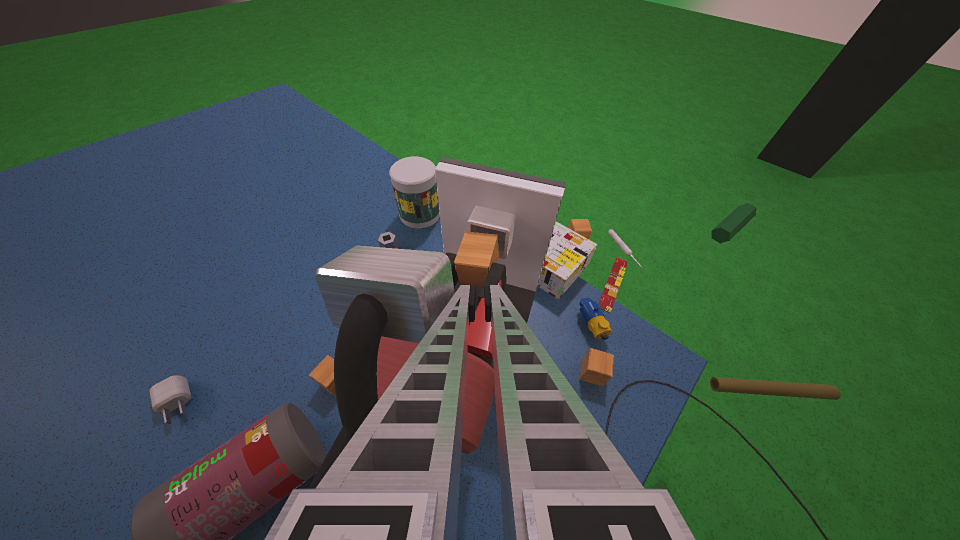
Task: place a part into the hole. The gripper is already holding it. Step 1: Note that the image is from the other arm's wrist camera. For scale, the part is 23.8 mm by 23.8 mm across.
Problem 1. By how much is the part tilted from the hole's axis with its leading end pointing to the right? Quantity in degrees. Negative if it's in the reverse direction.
-4.6
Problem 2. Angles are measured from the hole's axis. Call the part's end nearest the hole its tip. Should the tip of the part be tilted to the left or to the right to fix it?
The tip should be tilted to the right.
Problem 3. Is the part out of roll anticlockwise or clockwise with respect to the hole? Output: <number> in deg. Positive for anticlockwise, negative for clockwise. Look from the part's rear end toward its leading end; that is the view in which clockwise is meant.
6.2
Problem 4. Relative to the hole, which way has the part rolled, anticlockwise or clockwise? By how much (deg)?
Anticlockwise, 6.2°
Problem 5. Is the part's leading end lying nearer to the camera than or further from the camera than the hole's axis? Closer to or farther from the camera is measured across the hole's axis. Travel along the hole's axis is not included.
Further
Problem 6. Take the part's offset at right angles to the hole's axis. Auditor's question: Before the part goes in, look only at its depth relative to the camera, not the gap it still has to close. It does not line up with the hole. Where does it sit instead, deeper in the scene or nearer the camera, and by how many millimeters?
Deeper in the scene, 3.3 mm
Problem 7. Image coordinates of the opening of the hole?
(487, 241)
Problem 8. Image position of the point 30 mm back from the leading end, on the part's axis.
(473, 275)
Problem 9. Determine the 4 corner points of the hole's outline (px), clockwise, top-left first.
(470, 224), (506, 232), (503, 256), (470, 248)
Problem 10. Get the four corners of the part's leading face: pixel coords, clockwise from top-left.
(466, 231), (496, 234), (498, 255), (470, 251)
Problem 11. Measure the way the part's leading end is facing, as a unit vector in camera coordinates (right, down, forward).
[0.23, -0.77, 0.59]
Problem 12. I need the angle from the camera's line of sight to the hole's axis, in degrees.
48.8°
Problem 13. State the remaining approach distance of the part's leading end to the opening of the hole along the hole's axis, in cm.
0.12 cm
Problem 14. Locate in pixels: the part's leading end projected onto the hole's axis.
(486, 242)
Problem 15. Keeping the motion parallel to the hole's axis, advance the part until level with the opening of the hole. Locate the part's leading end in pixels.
(483, 242)
